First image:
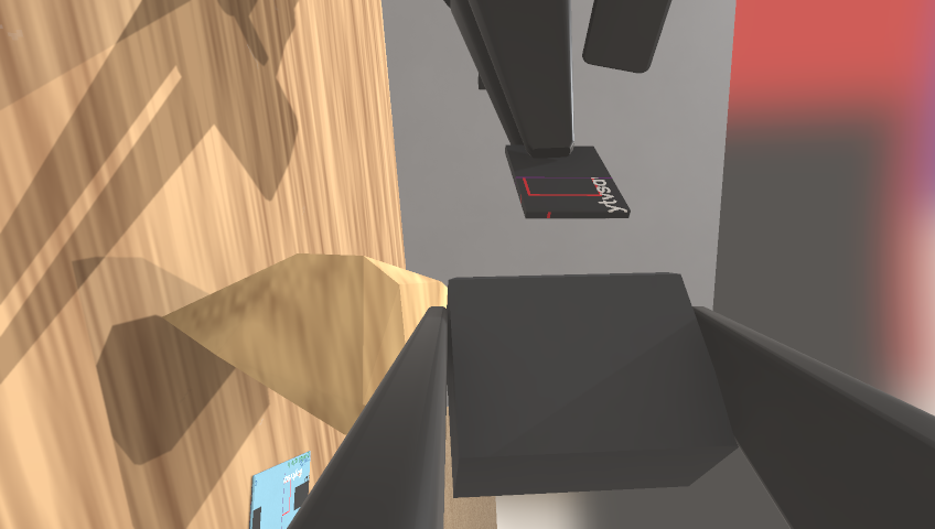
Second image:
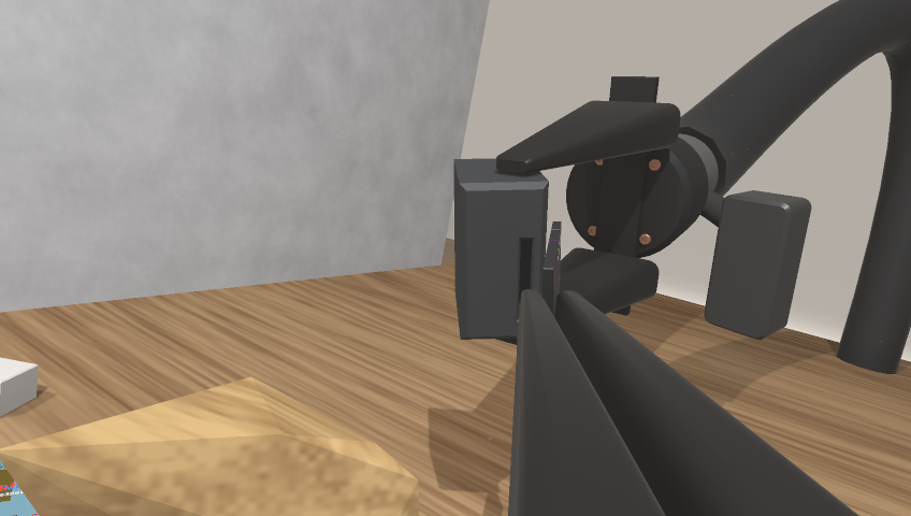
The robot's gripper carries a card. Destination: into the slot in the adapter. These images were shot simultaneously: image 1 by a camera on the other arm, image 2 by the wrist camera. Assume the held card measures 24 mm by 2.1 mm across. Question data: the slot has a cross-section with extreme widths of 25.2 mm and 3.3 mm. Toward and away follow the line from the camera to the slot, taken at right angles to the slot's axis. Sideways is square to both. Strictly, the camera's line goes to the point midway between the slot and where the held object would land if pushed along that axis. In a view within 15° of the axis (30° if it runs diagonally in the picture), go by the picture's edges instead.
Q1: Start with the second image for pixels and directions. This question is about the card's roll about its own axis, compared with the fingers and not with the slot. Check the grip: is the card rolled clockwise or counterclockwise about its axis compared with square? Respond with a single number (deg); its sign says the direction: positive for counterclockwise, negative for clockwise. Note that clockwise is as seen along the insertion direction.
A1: +5
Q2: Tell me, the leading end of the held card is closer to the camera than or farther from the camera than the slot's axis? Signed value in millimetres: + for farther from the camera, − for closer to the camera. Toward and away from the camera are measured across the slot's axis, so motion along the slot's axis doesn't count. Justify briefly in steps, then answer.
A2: The second image: leading end at (556, 265), slot at (525, 280)
The first image: leading end at (578, 215), slot at (538, 286)
Let g be the gap along the axis, d the offset away from the second image's camera, and s the offset to the right in the second image
s ≈ 9.3 mm
In the second image it looks -0.7 mm out along the axis: 0.42 g + 0.91 d - 0.06 s = -0.7
In the first image it looks 14.3 mm out along the axis: 0.84 g + 0.35 d + 0.41 s = 14.3
Solving: g = 15.5 mm, d = -7.3 mm
Answer: -7.3
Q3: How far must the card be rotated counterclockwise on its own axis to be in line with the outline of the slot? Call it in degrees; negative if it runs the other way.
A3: -2
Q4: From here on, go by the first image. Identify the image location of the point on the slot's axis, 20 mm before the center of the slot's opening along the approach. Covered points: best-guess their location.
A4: (526, 215)
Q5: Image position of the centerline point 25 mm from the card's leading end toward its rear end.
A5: (554, 161)
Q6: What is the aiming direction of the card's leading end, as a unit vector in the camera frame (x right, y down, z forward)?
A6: [0.08, 0.62, -0.78]
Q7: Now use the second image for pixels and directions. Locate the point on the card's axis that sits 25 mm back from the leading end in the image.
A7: (549, 307)
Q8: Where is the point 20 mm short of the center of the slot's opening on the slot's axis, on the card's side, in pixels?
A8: (538, 310)
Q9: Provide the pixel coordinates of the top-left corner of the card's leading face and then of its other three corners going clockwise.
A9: (553, 221), (561, 221), (559, 307), (551, 307)
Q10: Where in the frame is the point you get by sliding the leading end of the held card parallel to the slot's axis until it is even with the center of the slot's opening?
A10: (544, 245)
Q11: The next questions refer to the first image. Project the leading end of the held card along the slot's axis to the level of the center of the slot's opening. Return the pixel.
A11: (592, 271)
